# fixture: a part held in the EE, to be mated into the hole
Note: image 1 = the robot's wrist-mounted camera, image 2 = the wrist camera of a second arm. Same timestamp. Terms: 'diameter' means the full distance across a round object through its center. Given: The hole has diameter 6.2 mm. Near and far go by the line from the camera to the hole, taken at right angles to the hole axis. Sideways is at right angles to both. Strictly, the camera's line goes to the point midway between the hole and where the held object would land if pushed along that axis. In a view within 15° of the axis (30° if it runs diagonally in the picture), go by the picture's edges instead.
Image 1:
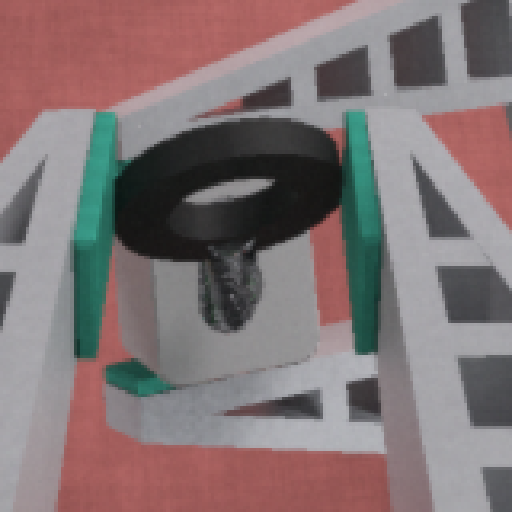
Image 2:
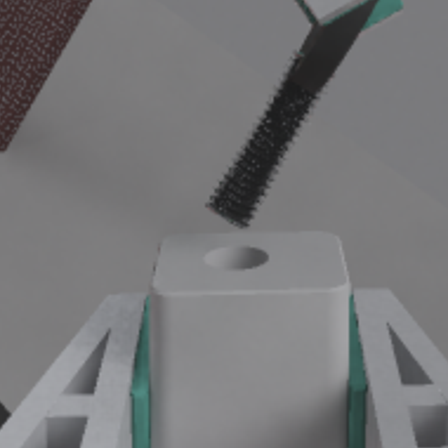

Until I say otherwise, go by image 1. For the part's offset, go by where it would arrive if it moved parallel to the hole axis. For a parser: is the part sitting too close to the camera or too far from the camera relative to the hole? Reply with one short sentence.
It is too close to the camera.

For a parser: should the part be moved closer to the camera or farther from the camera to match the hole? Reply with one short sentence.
It should be moved farther from the camera.

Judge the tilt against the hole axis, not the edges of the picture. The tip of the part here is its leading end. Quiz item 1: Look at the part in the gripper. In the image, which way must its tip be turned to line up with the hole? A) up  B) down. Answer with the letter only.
A

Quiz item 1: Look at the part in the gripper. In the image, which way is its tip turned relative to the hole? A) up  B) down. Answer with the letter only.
B

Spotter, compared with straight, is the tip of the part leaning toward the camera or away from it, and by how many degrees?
Away from the camera, 27°

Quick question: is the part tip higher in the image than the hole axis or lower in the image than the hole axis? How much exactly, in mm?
1.6 mm lower

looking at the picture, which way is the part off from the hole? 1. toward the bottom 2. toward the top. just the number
1

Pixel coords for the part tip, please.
[227, 306]

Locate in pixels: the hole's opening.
[230, 286]

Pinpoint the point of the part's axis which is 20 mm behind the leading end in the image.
[229, 208]

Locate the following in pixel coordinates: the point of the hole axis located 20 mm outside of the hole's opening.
[302, 318]

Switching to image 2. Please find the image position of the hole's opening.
[236, 257]

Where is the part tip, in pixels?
[226, 217]

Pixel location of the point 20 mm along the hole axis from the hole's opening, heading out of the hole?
[236, 50]

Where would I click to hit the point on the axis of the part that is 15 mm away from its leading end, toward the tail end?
[304, 81]

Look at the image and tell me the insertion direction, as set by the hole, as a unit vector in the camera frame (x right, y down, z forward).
[-0.01, 0.99, 0.12]

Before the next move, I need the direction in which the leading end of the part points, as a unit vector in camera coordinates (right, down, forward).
[-0.50, 0.86, -0.13]

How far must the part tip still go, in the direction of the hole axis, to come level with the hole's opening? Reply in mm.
3.5 mm

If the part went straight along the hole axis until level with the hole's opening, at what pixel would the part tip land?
[226, 252]

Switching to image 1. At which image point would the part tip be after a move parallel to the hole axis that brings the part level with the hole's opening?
[216, 301]

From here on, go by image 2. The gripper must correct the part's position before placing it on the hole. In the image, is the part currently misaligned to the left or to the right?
To the left

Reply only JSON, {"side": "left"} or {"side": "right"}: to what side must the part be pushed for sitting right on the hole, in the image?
{"side": "right"}
